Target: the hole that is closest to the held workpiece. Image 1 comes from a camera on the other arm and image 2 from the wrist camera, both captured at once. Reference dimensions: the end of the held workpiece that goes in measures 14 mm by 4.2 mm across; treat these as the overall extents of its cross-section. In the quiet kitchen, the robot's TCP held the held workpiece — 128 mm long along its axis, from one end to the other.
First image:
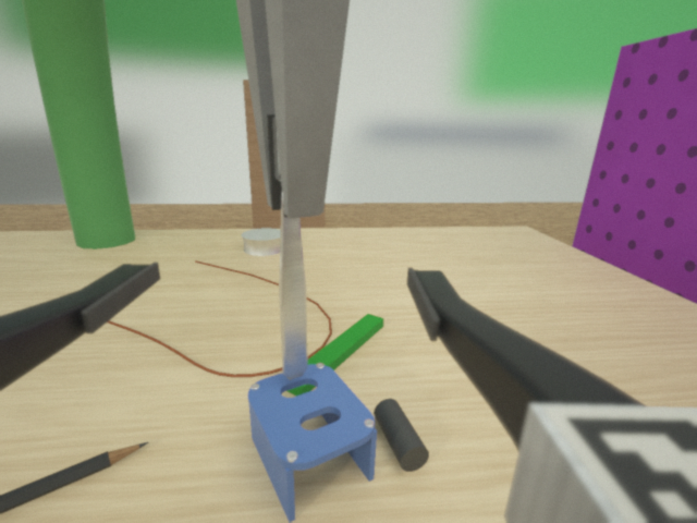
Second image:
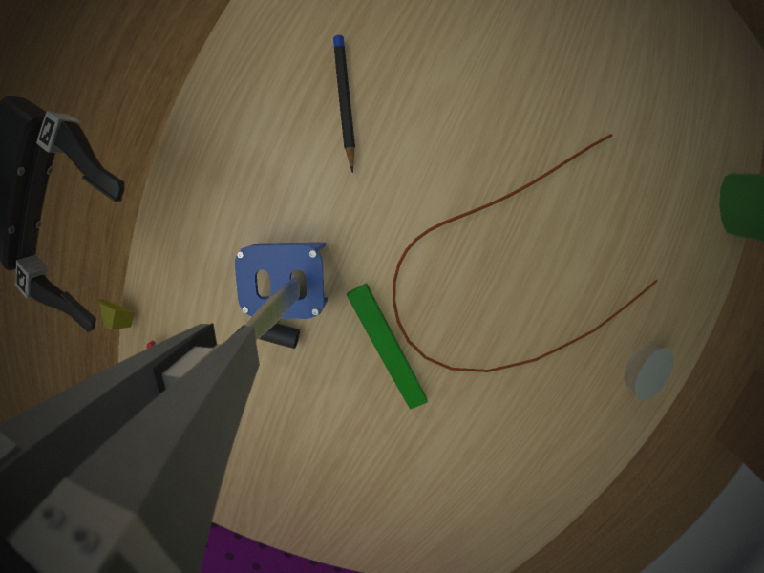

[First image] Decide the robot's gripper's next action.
It's lined up and straight, so guide it straight in.
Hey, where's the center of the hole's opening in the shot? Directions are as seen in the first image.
[299, 387]
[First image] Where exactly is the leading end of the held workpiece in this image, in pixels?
[295, 376]
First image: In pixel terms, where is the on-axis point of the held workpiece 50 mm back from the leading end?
[292, 290]
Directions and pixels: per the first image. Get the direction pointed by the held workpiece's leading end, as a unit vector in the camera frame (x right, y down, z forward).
[-0.01, 0.93, 0.36]
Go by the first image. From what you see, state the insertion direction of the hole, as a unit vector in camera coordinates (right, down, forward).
[-0.01, 0.93, 0.36]
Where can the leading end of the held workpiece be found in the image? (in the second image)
[297, 285]
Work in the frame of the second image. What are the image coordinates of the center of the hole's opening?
[298, 285]
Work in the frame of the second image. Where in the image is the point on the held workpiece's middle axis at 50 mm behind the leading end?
[272, 310]
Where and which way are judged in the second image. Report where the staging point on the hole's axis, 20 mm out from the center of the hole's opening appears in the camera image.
[289, 293]
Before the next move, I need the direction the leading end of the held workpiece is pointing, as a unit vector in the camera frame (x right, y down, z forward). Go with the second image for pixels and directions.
[0.01, -0.25, 0.97]
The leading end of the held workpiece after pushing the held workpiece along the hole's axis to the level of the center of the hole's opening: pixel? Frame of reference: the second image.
[300, 283]
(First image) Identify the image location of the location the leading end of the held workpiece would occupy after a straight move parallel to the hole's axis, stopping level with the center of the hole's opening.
[295, 386]
